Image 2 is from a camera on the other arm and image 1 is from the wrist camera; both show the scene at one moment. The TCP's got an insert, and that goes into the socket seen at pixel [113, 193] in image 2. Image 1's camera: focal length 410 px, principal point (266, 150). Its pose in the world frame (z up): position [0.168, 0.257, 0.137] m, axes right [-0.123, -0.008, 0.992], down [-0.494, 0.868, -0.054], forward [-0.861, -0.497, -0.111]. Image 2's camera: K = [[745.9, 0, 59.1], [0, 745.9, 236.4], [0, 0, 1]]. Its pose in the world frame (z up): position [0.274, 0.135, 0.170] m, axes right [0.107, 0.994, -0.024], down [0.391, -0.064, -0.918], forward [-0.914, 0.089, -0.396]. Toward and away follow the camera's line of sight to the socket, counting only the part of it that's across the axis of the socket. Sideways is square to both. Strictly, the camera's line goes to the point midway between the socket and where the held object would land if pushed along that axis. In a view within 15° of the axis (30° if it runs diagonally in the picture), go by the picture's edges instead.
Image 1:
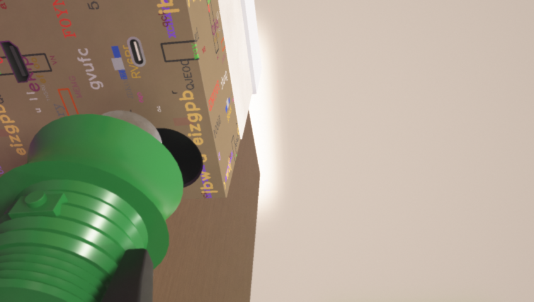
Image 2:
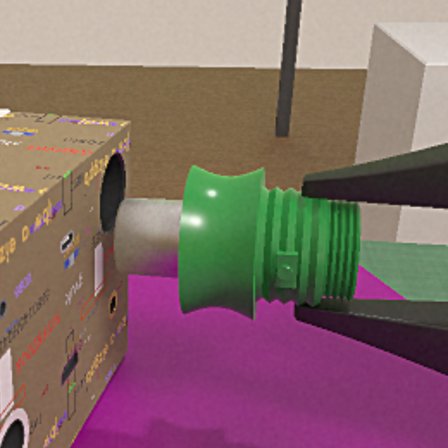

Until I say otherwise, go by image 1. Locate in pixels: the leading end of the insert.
(127, 139)

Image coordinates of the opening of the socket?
(166, 160)

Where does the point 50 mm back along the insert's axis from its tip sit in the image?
(73, 245)

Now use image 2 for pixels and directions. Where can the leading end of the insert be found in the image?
(122, 235)

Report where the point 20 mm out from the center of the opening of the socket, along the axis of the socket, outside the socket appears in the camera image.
(168, 199)

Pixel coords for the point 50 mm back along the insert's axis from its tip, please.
(277, 245)

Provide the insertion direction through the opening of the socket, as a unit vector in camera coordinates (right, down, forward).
[-0.93, -0.13, 0.35]

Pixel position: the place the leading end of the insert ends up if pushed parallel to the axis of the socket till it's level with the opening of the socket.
(99, 232)

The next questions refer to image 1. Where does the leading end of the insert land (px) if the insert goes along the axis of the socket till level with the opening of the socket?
(135, 127)

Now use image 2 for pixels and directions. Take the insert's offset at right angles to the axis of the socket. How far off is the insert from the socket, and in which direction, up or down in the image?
14.0 mm down

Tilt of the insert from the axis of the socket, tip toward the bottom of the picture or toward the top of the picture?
down

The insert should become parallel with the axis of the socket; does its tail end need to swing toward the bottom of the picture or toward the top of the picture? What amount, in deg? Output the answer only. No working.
down, 4°

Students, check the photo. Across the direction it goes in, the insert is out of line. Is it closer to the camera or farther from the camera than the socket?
Closer

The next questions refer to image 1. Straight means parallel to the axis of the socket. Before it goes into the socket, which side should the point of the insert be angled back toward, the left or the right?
It should be angled back toward the right.

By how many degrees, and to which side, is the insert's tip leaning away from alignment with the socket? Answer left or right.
5 degrees, left
